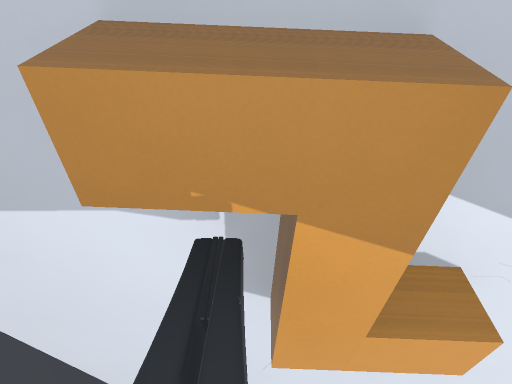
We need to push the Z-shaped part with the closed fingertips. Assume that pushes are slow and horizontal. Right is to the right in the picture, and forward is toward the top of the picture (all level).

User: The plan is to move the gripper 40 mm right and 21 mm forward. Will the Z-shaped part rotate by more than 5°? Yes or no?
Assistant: Yes

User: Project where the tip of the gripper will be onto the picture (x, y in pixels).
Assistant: (375, 194)

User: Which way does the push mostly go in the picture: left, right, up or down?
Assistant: right

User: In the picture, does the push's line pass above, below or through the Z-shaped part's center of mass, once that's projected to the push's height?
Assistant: Above it

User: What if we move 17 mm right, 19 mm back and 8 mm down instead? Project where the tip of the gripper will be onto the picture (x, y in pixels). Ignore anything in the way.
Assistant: (273, 264)

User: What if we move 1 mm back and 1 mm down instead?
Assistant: (221, 245)

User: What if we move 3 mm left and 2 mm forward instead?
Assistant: (210, 241)

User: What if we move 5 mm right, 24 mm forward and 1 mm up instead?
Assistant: (230, 185)
